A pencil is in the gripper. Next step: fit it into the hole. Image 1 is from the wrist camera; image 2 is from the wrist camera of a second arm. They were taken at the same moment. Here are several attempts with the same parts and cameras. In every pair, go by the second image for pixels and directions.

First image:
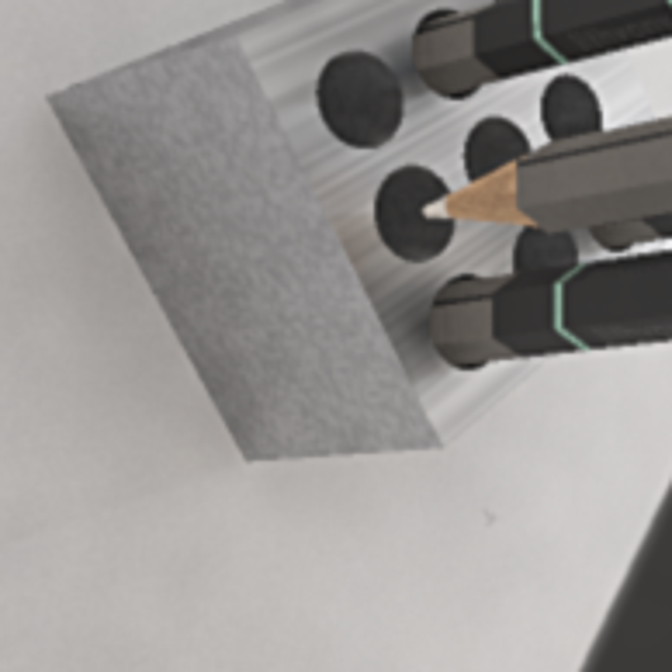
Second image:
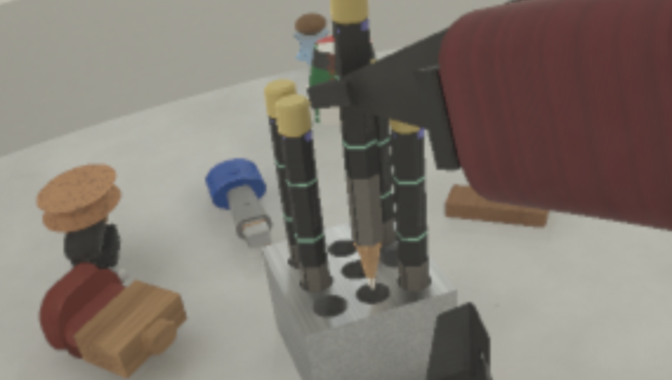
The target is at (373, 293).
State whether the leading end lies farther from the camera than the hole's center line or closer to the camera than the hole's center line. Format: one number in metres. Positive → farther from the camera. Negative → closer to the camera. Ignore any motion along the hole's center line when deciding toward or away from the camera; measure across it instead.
0.0000

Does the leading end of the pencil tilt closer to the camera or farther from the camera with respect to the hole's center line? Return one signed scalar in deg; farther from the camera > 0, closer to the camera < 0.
0.0

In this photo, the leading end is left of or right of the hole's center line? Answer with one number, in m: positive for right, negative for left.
0.0000
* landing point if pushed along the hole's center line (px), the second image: (373, 293)

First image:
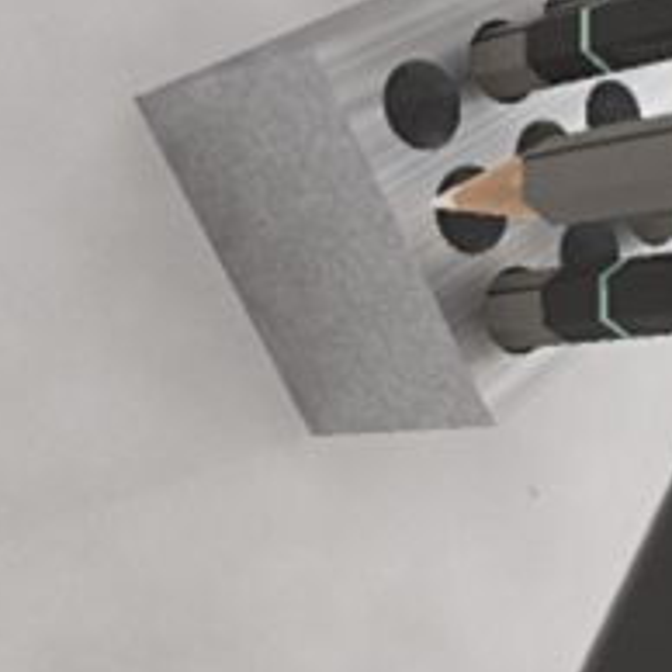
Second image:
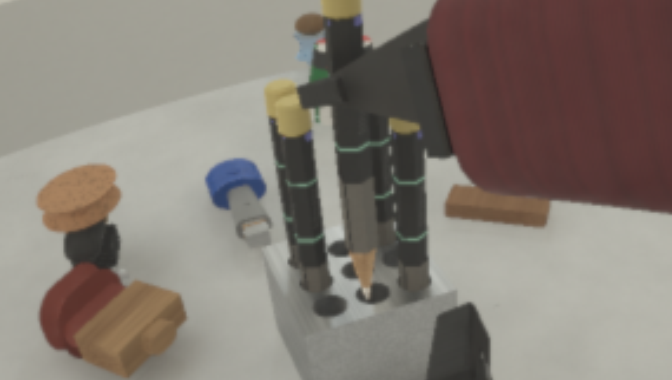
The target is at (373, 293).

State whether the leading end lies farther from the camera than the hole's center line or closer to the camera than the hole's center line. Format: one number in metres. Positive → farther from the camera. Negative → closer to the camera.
-0.0116

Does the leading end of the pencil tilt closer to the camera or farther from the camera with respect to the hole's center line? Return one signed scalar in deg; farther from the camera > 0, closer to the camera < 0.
0.0

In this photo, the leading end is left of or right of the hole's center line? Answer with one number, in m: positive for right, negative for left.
-0.0021
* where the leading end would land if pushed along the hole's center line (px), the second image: (369, 314)

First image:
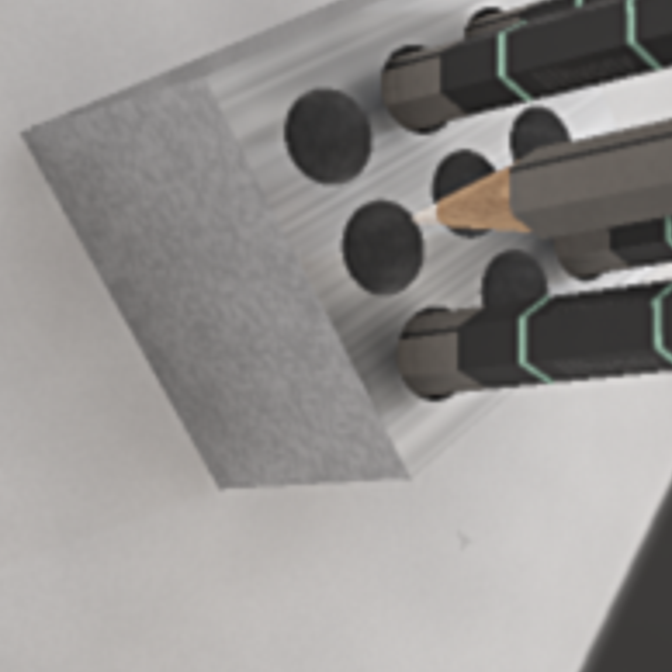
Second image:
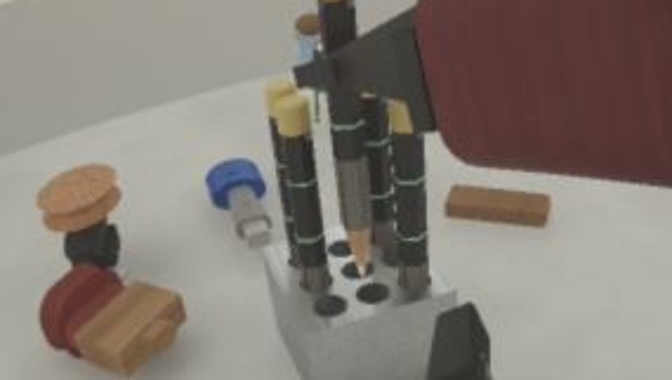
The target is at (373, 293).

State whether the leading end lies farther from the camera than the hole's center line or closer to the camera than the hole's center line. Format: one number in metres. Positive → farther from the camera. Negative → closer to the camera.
-0.0016

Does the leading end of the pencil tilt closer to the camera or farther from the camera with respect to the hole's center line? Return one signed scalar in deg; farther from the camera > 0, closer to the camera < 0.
-1.3

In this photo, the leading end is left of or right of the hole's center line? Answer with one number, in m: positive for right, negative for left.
-0.0029
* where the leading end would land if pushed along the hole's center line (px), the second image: (365, 296)

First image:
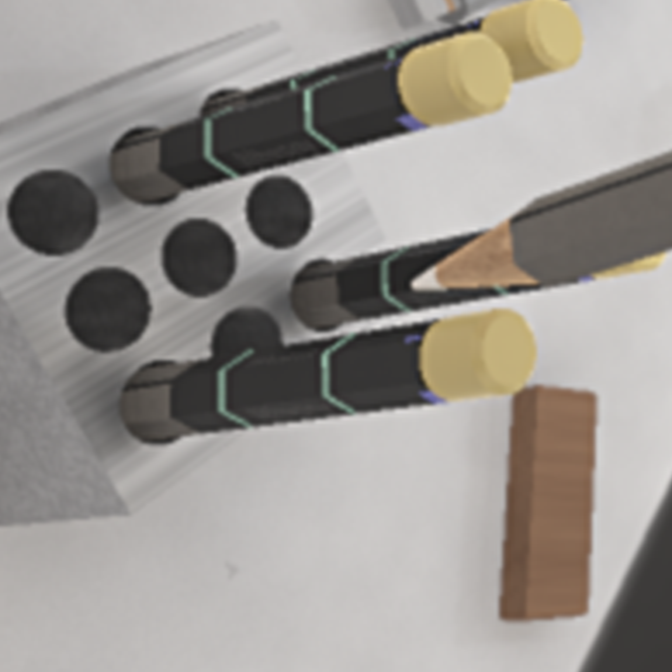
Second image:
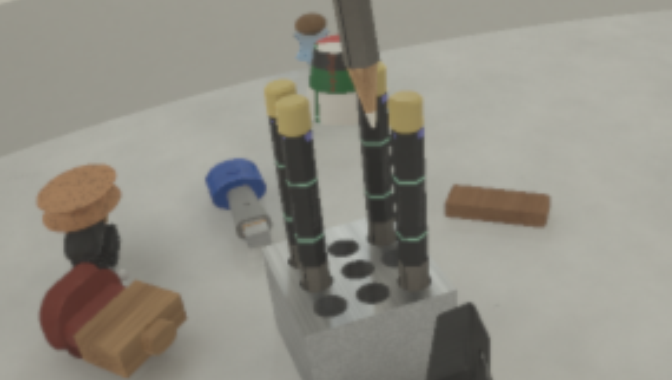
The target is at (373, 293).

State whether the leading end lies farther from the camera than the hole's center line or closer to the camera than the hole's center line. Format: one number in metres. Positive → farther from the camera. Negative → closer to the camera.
-0.0016

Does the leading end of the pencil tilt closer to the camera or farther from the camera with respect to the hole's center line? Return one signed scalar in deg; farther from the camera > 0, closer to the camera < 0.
-1.8

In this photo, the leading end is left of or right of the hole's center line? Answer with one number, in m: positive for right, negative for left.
0.0046
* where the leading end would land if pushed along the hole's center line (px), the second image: (386, 294)
